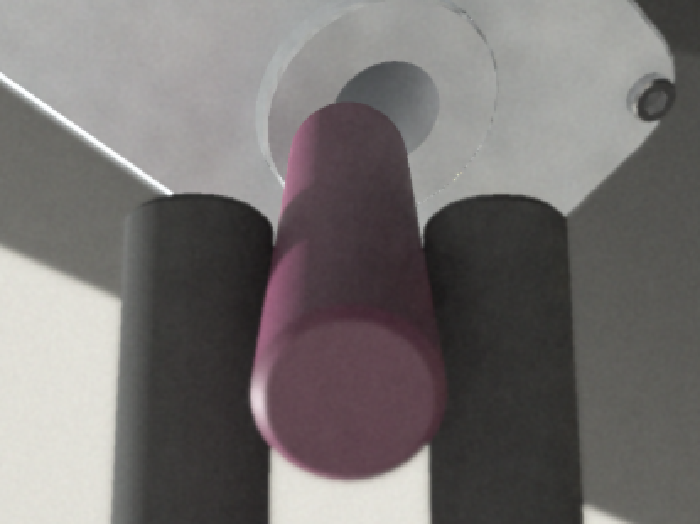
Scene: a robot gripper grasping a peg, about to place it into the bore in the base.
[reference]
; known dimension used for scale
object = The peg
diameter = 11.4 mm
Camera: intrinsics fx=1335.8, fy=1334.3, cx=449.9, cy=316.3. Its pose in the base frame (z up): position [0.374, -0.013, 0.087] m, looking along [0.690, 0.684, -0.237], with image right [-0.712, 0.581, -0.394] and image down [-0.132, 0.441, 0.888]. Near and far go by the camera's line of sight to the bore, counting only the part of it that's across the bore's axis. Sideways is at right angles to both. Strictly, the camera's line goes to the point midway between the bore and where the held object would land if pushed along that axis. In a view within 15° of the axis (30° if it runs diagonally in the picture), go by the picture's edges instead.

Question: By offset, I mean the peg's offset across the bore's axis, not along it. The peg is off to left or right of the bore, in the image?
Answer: Left
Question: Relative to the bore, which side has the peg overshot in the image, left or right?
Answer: Left
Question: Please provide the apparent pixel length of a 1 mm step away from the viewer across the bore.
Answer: 7.9
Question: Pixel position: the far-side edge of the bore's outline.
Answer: (411, 152)
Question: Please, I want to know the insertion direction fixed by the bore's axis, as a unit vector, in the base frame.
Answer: [0.85, 0.00, -0.53]
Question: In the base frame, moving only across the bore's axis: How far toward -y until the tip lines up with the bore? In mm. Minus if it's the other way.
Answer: -4
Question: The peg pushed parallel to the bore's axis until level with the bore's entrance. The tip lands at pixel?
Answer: (326, 124)
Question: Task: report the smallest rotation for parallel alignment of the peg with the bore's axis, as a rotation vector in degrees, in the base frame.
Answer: [-14, -2, -22]
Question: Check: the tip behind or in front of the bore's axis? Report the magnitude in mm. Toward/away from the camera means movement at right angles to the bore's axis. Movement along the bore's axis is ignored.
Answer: 3 mm in front
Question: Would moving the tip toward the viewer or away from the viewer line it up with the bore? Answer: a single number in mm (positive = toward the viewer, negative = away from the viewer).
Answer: -3
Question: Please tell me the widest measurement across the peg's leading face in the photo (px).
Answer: 101
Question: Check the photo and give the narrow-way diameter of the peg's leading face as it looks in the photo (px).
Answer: 98
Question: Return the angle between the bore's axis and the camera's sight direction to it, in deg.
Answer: 36
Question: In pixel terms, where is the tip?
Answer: (348, 157)
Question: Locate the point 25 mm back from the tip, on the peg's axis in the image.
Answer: (348, 234)
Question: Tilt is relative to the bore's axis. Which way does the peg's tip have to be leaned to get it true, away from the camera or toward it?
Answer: Toward
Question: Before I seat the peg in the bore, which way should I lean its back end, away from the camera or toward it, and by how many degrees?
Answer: Away from the camera, by 25 degrees.
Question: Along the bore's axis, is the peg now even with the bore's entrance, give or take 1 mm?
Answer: no
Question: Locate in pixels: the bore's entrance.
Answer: (385, 114)
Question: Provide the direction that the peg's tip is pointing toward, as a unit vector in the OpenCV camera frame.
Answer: [-0.07, -0.36, 0.93]
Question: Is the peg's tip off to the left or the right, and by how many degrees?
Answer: The right, 7°
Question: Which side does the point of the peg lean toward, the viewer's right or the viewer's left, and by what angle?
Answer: The viewer's right, 7°
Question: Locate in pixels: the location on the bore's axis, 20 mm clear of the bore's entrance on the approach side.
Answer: (463, 217)
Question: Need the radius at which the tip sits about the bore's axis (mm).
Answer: 6
